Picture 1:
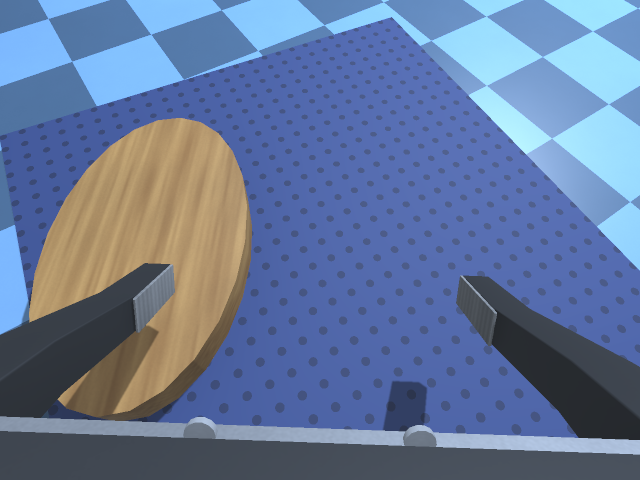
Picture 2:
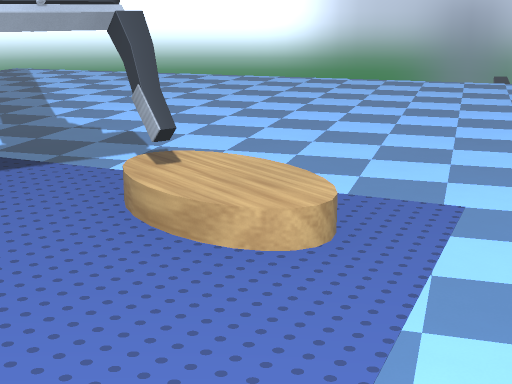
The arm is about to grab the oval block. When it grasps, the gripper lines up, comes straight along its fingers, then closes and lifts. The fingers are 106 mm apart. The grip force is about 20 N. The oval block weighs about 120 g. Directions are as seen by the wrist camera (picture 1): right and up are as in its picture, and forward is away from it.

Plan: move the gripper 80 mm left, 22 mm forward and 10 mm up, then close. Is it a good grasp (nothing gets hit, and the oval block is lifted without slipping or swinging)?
No.

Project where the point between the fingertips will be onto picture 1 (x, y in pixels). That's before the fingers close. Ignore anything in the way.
(129, 255)

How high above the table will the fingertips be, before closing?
23 mm
